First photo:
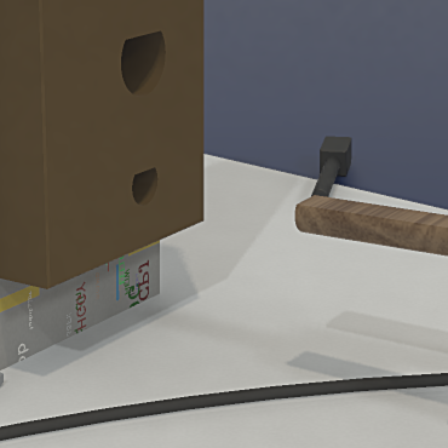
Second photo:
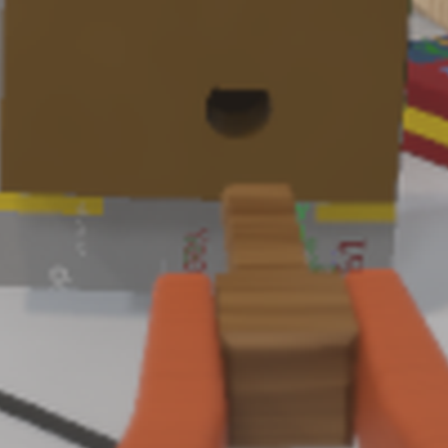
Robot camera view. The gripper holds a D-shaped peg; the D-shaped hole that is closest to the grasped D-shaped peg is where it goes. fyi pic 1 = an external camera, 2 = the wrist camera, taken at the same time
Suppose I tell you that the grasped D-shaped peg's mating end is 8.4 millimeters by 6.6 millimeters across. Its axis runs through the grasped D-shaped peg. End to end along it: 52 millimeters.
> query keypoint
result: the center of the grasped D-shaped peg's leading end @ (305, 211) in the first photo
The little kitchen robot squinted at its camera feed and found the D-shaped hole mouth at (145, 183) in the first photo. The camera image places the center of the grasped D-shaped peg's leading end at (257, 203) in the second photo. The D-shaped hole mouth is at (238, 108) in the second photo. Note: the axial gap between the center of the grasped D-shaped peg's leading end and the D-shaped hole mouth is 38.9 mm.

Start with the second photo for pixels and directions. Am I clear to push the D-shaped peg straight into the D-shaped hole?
Not yet. Turn the D-shaped peg 2° clockwise, as seen from its tail end. Then guide it straight in.
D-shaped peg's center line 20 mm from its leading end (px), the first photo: (396, 225)
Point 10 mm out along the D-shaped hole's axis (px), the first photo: (184, 191)
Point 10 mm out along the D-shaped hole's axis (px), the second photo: (242, 130)
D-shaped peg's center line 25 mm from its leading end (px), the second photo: (270, 283)
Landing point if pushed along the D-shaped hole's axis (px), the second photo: (238, 105)
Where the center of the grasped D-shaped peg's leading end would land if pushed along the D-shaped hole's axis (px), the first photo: (145, 182)
